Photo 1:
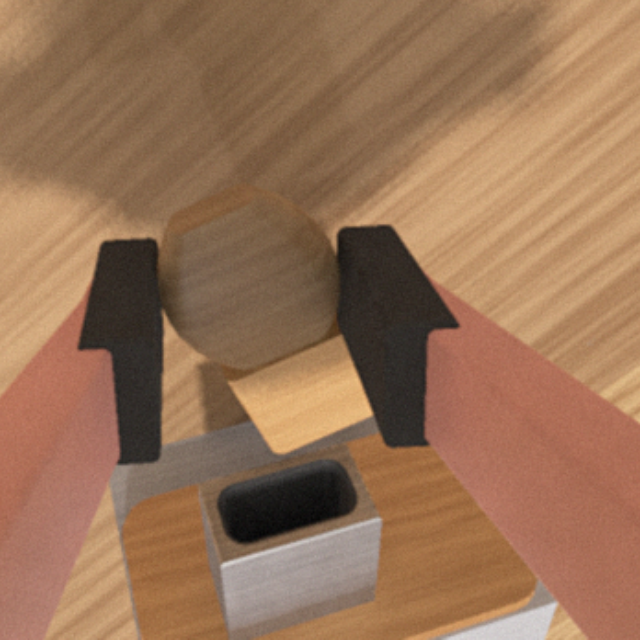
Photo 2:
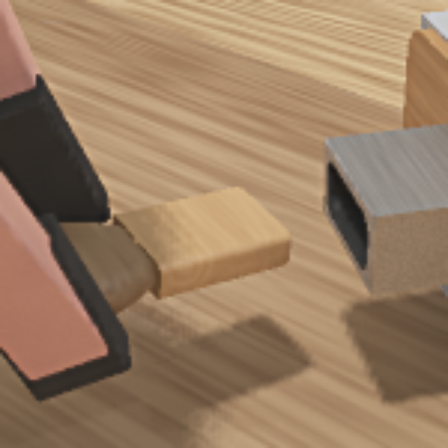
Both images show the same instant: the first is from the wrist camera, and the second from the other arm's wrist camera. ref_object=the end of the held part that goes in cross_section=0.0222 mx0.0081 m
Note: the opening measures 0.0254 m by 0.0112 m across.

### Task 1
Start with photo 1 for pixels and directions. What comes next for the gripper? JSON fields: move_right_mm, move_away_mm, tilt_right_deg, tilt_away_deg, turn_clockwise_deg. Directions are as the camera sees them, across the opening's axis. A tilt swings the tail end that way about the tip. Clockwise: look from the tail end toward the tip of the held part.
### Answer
{"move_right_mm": -6.8, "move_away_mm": -8.7, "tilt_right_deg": 14, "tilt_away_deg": 10, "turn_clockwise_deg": -1}
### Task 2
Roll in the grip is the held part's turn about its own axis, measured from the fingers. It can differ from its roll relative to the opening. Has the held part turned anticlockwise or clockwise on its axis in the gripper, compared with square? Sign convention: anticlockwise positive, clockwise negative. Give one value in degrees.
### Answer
12
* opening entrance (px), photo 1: (287, 500)
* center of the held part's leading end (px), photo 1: (321, 417)
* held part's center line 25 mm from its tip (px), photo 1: (286, 352)
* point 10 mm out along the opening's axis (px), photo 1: (286, 470)
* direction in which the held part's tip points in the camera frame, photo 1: [0.33, 0.66, 0.67]
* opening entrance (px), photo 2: (346, 214)
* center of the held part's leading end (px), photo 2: (263, 224)
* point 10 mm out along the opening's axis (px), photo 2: (298, 220)
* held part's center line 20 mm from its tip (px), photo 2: (177, 245)
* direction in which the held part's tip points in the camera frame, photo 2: [0.85, -0.18, 0.50]
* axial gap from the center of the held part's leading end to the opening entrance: 15 mm
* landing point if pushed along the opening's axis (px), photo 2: (331, 215)
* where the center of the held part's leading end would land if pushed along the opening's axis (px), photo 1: (320, 462)
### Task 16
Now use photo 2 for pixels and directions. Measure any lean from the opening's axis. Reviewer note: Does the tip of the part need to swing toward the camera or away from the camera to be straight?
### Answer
The tip needs to swing 17° toward the camera.
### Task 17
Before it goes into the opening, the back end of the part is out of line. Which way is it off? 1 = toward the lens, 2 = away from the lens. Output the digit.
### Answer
1
